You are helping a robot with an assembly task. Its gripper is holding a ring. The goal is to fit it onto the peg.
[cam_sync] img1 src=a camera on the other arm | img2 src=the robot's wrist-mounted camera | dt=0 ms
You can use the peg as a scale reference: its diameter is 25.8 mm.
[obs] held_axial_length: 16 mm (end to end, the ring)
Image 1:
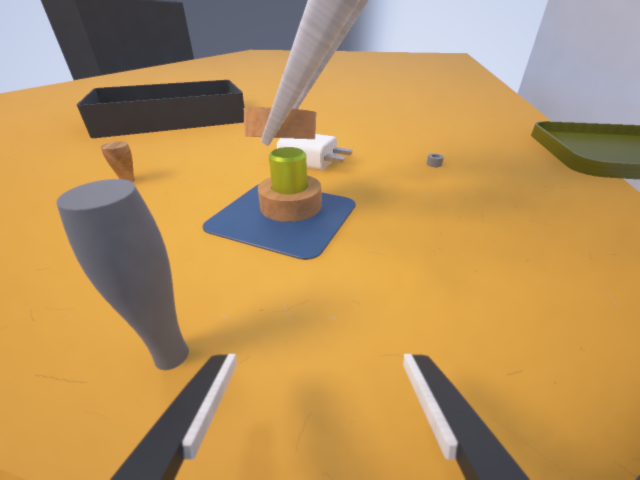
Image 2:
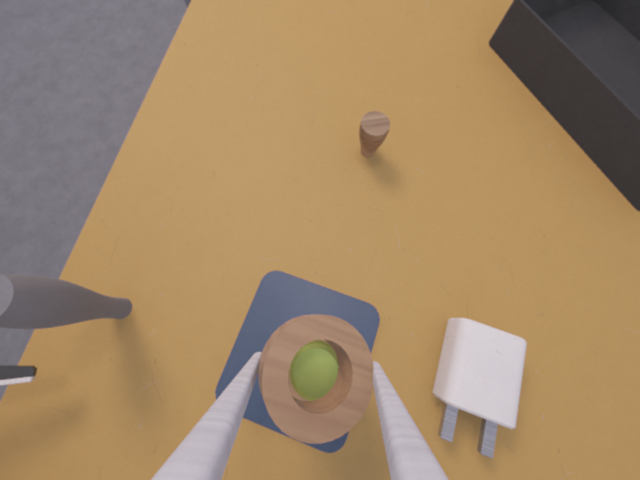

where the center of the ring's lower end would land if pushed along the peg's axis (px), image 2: [311, 364]
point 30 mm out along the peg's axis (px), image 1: [284, 105]
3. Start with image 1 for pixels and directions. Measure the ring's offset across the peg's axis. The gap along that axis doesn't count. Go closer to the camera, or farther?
Farther.
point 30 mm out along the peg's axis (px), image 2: [314, 386]
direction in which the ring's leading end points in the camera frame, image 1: [-0.04, 0.95, 0.31]
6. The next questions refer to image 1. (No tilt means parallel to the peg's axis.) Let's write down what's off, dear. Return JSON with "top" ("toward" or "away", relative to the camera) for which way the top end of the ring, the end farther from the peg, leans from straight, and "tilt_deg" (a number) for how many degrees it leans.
{"top": "away", "tilt_deg": 16}
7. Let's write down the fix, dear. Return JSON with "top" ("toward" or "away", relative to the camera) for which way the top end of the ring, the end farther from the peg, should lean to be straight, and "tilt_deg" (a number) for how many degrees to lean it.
{"top": "toward", "tilt_deg": 16}
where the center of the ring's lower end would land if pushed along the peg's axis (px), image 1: [281, 153]
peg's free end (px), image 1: [287, 152]
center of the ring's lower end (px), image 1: [280, 137]
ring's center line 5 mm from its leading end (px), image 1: [280, 129]
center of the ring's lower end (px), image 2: [310, 367]
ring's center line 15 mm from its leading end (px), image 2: [320, 374]
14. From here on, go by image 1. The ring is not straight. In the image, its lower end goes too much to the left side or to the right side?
left
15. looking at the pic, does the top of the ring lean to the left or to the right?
right
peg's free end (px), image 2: [315, 372]
